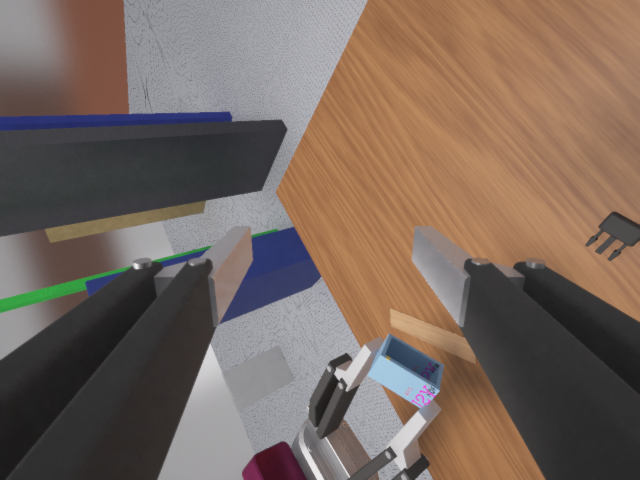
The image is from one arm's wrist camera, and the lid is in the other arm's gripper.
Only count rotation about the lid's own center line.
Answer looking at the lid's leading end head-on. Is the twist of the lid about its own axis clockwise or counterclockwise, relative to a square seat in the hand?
counterclockwise
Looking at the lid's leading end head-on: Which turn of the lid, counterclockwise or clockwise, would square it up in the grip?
clockwise
